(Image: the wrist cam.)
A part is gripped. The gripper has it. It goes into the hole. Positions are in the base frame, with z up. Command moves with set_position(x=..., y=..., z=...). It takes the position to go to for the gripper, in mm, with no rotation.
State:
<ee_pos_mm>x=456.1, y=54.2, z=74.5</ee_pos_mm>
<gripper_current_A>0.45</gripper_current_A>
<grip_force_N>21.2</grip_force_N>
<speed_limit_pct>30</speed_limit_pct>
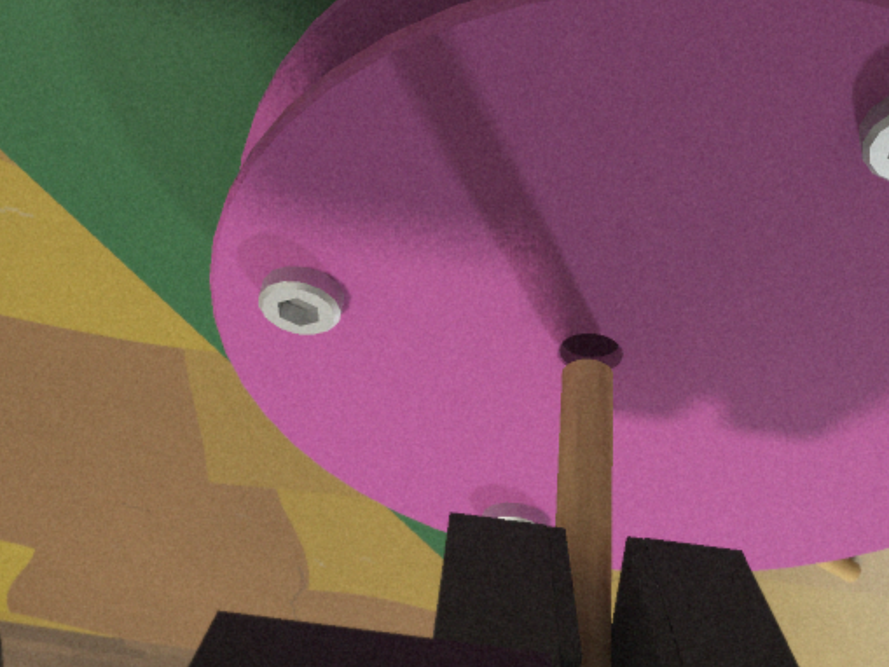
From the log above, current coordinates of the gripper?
x=456.1, y=54.2, z=74.5

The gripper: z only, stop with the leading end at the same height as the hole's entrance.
set_position(x=456.1, y=54.2, z=72.9)
